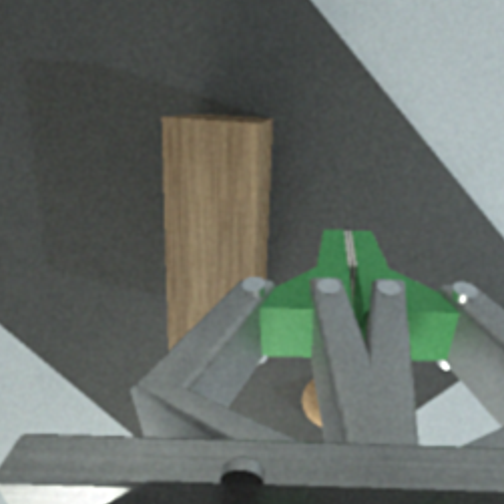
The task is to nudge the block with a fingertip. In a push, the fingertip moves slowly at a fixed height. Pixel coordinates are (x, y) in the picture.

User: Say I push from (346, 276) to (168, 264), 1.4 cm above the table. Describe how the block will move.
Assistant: It slides, and turns clockwise by about 60° (seen from above).
